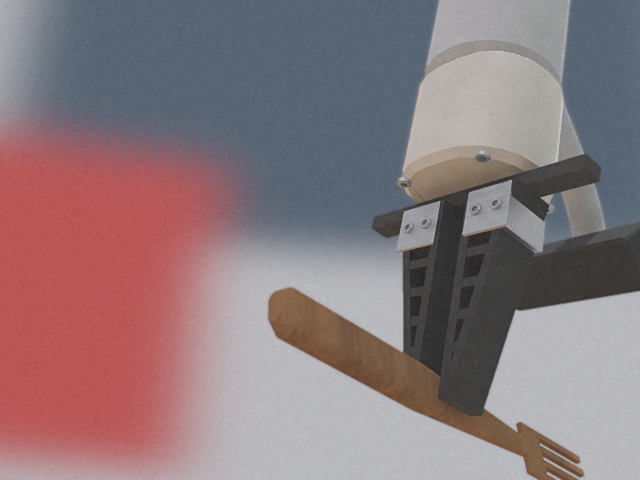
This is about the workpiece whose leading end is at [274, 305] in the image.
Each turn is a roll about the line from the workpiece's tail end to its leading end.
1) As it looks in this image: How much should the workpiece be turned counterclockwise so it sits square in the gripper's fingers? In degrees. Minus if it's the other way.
-22
